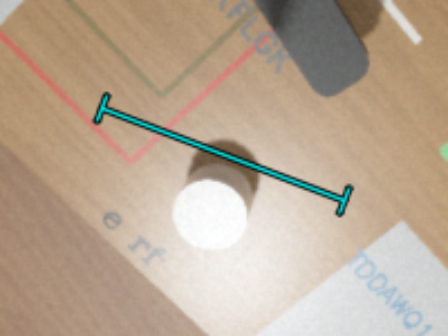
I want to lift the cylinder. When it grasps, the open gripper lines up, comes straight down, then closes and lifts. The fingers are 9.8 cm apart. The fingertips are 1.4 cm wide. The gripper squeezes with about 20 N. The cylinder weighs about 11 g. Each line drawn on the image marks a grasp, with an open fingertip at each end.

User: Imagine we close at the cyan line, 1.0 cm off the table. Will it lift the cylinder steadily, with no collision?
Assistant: No.
